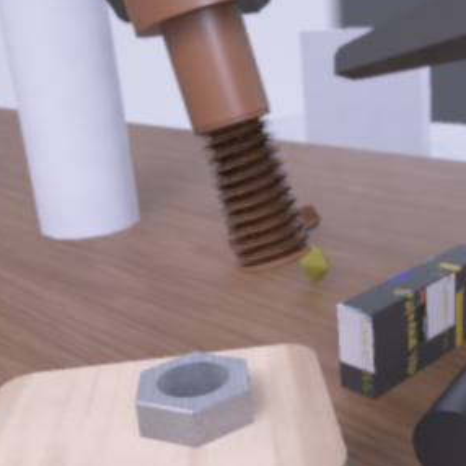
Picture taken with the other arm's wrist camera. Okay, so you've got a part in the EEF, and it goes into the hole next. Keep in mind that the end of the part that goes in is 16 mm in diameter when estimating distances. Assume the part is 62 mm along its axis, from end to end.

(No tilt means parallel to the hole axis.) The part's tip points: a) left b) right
b
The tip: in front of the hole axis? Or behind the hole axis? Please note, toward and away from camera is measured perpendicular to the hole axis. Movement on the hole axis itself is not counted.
in front
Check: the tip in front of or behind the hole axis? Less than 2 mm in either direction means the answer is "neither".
in front
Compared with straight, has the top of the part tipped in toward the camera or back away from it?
It has tipped 9 degrees back away from the camera.
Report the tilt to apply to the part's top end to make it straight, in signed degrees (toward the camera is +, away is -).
+9°
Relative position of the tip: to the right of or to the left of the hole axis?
right
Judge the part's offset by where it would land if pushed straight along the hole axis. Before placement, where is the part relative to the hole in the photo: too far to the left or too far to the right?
It's too far to the right.
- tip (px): (275, 260)
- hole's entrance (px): (193, 378)
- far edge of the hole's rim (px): (193, 362)
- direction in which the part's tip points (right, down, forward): [0.29, 0.94, 0.18]
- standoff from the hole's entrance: 30.4 mm
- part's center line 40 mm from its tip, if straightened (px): (258, 52)
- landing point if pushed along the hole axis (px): (287, 396)
